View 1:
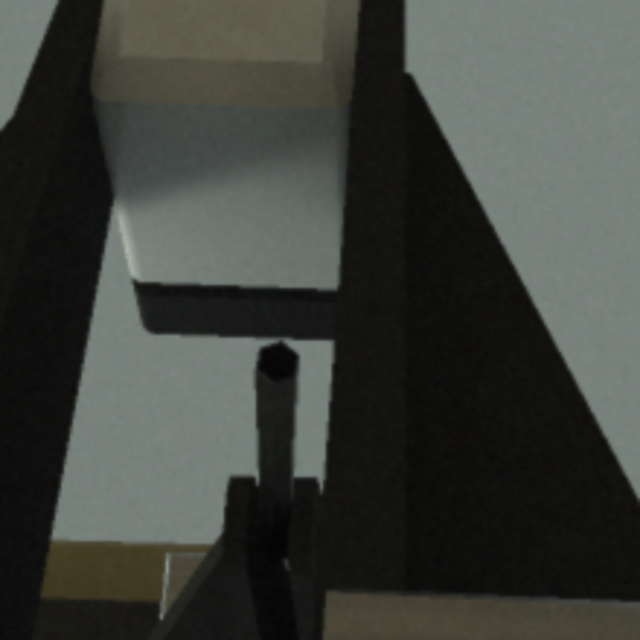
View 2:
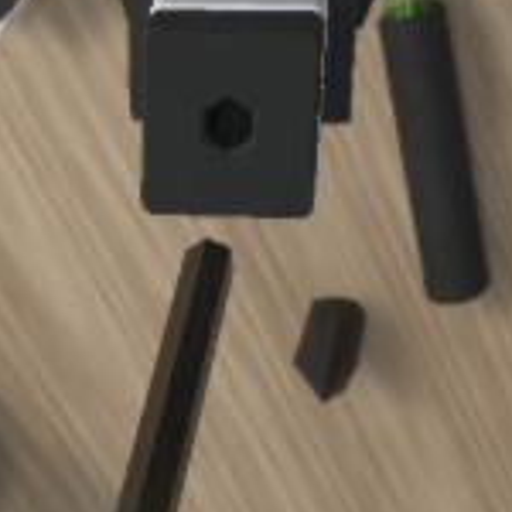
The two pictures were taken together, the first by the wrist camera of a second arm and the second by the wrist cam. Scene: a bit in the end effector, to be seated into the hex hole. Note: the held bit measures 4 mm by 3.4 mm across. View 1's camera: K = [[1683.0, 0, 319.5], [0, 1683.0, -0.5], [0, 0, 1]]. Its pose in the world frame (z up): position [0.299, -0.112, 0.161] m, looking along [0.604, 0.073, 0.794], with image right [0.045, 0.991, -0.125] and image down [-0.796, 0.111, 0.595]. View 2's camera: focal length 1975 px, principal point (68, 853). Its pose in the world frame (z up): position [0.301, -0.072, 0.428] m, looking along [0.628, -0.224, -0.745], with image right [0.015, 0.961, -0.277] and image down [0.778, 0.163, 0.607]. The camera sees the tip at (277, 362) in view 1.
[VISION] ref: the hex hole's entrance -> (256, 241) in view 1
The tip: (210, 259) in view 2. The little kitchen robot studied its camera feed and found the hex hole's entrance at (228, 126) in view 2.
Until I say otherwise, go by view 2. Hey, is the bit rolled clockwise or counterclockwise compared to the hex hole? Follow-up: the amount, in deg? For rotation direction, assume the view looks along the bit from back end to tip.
counterclockwise, 7°
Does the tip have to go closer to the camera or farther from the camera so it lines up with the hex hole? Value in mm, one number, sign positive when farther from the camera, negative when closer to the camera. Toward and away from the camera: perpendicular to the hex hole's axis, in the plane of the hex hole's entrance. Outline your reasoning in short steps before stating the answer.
View 2: tip at (210, 259), hex hole at (228, 126)
View 1: tip at (277, 362), hex hole at (256, 241)
Let g be the gap along the axis, d the offset away from view 2's camera, and s the offset to the right in view 2
s ≈ 0.7 mm
In view 2 it looks 9.3 mm out along the axis: 0.3 g + 0.95 d - 0.01 s = 9.3
In view 1 it looks 10.0 mm out along the axis: 0.51 g - 0.86 d - 0.01 s = 10.0
Solving: g = 23.6 mm, d = 2.3 mm
=> -2.3
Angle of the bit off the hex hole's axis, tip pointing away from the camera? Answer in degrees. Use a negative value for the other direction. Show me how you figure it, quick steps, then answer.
If it were straight, the bit would be seen about 21° from end-on
It's seen about 32° from end-on
Its back end leans 32 - 21 = 11° farther from the camera, so its tip points closer to the camera
=> -11
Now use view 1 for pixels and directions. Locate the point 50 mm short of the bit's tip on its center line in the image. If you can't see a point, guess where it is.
(276, 494)
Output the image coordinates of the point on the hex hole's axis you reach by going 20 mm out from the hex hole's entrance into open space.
(269, 370)
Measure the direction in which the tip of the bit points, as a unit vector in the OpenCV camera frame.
[0.02, -0.48, -0.88]
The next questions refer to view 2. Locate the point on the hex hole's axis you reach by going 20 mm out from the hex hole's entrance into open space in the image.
(210, 210)
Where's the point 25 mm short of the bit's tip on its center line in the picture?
(159, 461)
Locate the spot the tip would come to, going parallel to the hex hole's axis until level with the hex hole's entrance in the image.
(231, 156)
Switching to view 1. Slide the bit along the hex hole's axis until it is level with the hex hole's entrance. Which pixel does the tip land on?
(263, 212)
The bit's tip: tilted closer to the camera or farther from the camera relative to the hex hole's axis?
closer
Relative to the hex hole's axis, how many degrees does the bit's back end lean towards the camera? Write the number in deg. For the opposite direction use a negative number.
-11
